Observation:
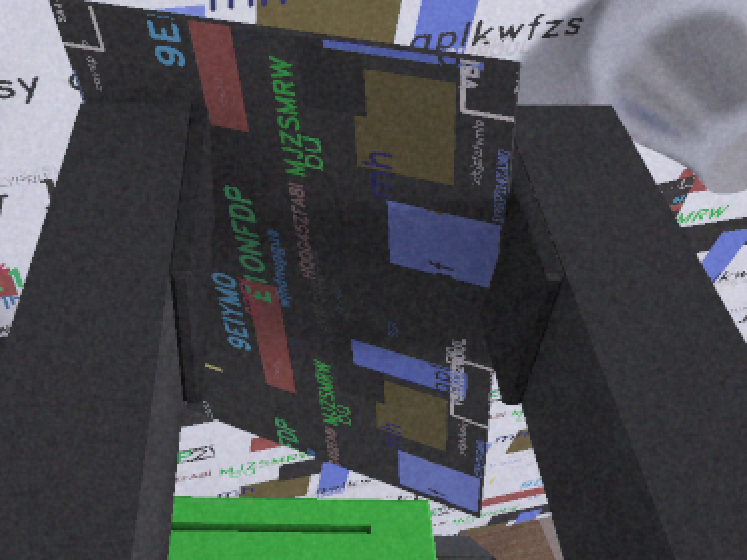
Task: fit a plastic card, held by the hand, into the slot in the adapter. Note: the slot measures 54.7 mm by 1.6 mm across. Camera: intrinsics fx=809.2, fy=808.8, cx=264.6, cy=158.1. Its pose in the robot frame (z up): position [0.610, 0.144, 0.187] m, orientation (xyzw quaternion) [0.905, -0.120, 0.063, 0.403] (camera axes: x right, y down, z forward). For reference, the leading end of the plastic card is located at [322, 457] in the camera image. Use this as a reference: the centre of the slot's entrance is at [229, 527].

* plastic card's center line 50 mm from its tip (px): [291, 260]
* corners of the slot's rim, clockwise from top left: [90, 520], [367, 524], [367, 533], [89, 529]
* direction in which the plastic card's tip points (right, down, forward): [0.13, 0.76, 0.64]
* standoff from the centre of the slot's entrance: 25.1 mm
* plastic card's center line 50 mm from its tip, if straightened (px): [351, 289]
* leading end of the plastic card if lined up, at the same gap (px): [227, 472]
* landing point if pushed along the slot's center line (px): [313, 513]
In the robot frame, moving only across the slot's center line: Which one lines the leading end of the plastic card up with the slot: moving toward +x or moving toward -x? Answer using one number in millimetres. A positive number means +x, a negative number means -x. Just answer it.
-16.2
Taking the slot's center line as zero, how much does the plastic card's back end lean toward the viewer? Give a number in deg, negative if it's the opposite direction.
-5
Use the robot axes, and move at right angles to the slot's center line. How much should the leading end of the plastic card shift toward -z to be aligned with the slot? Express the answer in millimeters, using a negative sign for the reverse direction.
0.8
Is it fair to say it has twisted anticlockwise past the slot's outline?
No
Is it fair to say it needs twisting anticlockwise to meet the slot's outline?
Yes
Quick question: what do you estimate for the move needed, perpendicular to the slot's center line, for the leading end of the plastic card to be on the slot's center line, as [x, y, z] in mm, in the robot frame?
[-16.2, 3.2, -0.8]
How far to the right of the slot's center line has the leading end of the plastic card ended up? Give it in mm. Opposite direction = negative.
16.1
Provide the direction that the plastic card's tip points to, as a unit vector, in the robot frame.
[-0.07, -0.99, 0.14]
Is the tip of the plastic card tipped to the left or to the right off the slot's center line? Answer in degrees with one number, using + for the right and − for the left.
9
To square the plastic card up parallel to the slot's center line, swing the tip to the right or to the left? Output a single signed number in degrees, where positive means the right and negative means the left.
-9
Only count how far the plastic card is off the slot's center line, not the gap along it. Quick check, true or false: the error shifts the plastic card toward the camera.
False
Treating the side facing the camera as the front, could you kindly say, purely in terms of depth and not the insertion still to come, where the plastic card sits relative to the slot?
Behind it
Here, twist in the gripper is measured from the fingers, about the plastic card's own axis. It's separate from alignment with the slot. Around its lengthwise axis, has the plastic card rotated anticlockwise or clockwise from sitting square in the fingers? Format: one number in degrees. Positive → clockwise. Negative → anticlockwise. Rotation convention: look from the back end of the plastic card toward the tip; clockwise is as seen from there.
25
